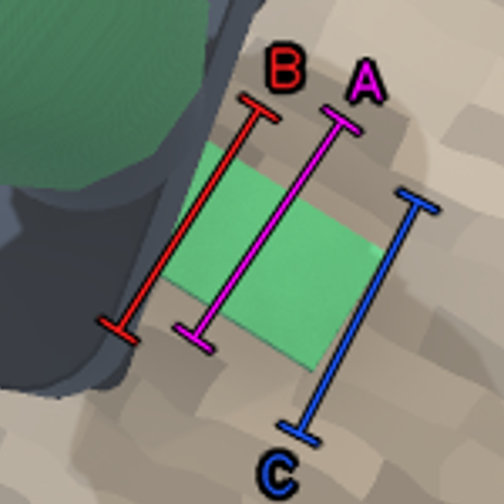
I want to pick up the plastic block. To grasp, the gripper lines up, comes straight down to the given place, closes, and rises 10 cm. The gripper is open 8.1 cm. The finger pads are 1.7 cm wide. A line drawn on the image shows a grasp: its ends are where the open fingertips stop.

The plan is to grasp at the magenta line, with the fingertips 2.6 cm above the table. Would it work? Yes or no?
Yes
